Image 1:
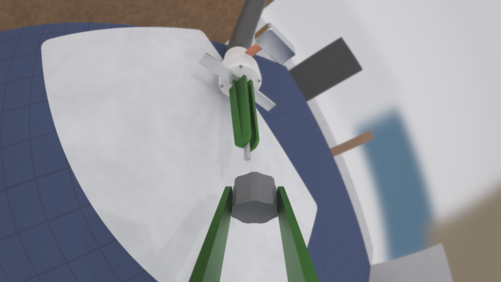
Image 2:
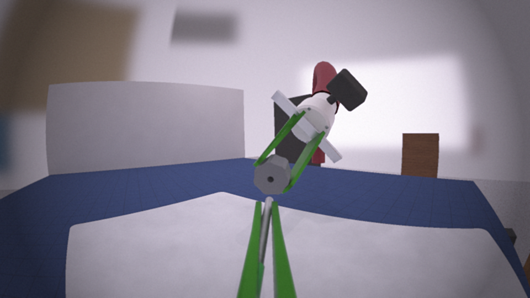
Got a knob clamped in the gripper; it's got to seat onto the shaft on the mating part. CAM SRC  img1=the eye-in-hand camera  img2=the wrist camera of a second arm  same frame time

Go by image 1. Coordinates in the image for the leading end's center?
(254, 186)
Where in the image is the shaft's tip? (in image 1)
(247, 158)
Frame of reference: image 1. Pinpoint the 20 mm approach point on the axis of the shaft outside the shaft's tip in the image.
(247, 178)
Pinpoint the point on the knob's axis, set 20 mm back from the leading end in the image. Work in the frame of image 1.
(254, 208)
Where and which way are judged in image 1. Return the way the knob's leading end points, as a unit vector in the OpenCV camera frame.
[0.02, -0.62, 0.79]
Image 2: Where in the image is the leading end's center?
(270, 179)
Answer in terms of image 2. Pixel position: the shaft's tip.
(269, 200)
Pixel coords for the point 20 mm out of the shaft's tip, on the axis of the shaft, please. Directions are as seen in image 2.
(271, 189)
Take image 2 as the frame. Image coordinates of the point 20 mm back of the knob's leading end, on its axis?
(274, 171)
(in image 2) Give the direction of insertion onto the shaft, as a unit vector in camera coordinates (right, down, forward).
[-0.10, 0.21, -0.97]
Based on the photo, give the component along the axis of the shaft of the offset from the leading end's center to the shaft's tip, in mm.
29 mm
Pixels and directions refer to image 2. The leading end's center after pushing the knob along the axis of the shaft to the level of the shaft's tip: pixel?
(267, 193)
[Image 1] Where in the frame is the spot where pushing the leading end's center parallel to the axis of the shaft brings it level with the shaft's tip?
(253, 156)
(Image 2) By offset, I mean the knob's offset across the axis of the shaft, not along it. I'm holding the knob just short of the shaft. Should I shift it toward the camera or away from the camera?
I should shift it away from the camera.
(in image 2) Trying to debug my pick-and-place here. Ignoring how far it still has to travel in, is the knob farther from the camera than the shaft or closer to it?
Closer
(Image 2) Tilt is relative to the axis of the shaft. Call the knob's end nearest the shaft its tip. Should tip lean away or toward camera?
toward
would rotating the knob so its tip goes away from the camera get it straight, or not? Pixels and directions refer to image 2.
no
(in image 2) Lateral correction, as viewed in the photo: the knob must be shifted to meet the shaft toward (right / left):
Right
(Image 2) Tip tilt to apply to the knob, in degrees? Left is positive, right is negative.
-7°
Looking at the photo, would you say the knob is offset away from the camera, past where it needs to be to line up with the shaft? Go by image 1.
No
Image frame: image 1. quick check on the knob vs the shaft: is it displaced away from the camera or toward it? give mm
toward the camera, 3 mm
